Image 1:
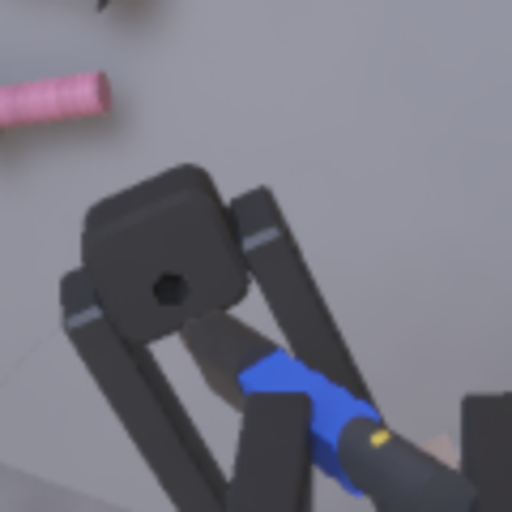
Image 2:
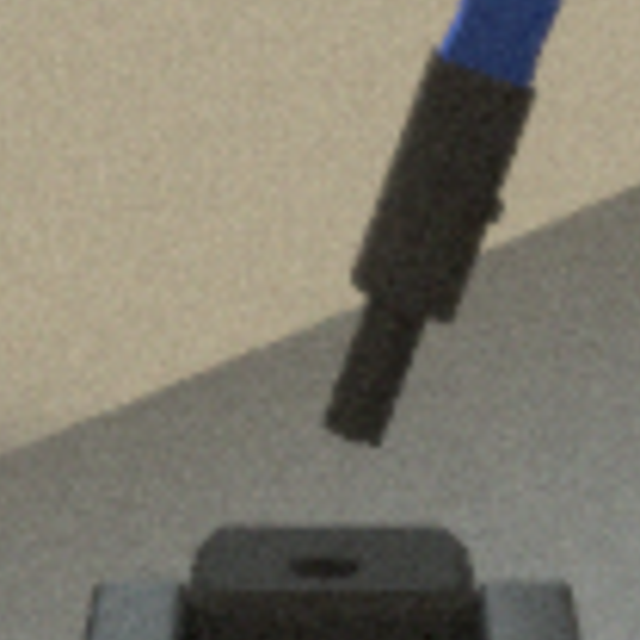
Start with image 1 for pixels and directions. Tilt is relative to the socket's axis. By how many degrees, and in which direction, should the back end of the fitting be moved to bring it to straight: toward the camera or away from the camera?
7°, away from the camera

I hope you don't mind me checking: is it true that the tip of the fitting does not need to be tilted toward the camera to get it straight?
No

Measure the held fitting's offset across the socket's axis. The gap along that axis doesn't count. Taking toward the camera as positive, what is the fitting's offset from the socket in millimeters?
-3 mm

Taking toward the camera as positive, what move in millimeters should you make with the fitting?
3 mm

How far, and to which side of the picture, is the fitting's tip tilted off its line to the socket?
19° to the left

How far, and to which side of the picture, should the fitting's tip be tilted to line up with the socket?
19° to the right

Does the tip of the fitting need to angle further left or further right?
Further right

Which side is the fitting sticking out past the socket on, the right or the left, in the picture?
right

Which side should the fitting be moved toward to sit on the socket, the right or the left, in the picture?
left

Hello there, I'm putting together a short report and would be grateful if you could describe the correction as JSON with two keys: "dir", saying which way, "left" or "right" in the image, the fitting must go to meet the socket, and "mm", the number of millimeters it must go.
{"dir": "left", "mm": 3}
